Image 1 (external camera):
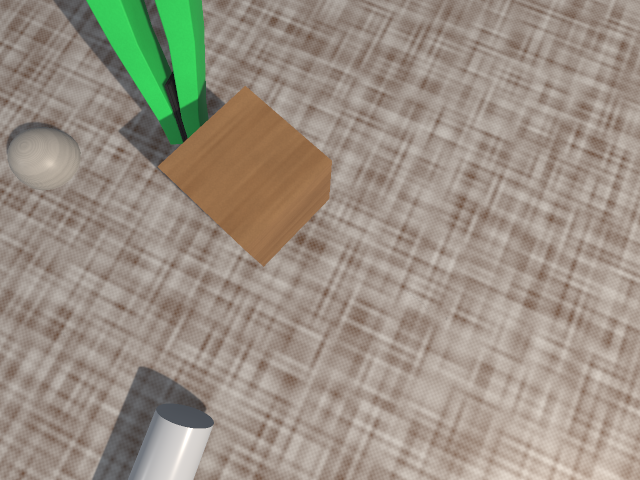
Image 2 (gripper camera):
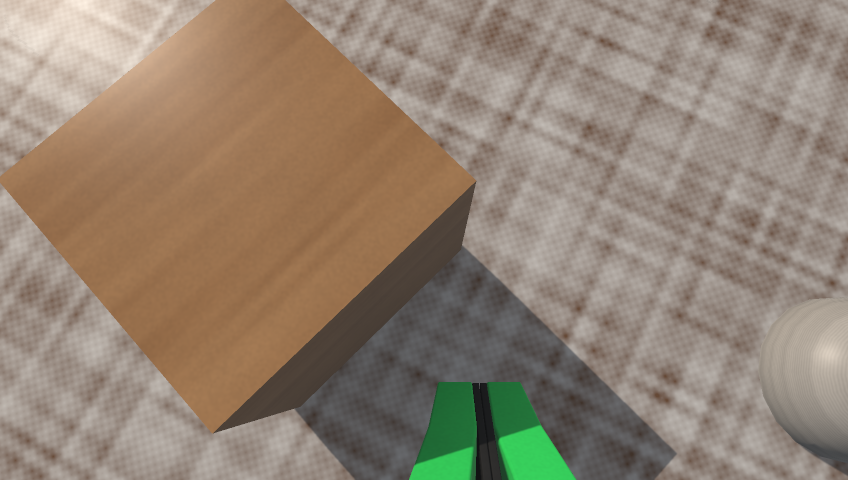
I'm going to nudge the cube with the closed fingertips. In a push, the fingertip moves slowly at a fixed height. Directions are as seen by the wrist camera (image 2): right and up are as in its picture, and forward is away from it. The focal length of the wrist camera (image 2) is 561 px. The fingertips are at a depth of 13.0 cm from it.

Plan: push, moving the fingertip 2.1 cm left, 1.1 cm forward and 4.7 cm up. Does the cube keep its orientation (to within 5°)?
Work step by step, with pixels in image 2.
The push goes from [478, 424] to [391, 224].
In image 2, it goes mostly up.
The center of mass is at [280, 222]. Projected to the push's height, it's at [303, 244].
The push's line passes right of the center of mass.
Pushing up, right of the center of mass, turns it counterclockwise.
Answer: No
